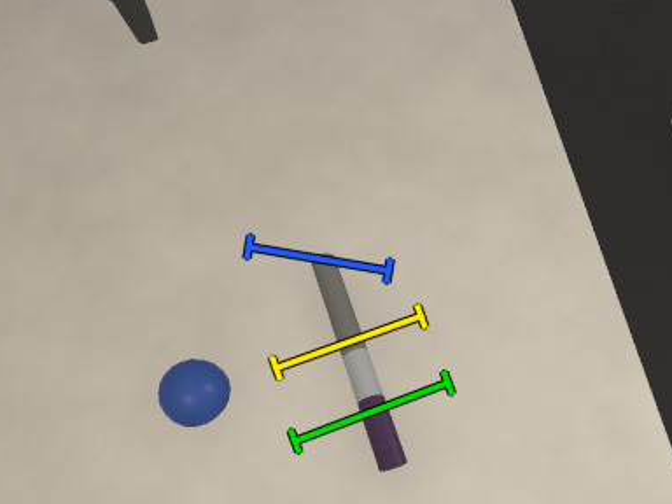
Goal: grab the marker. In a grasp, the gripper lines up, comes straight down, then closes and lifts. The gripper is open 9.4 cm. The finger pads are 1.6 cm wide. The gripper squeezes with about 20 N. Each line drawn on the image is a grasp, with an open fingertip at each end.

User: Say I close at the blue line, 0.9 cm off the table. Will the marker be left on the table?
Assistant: Yes.
